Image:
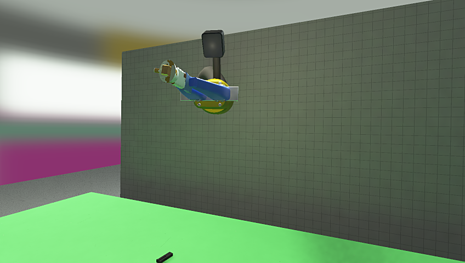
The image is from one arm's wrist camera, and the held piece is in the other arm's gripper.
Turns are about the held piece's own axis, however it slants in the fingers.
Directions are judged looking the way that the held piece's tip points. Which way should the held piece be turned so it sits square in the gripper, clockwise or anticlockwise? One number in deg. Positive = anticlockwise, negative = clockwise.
-9.7
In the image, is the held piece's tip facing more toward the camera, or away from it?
toward
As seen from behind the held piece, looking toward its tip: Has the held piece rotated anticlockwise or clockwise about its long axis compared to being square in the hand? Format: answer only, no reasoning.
anticlockwise
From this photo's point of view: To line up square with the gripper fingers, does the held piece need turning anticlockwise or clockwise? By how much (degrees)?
9.7° anticlockwise
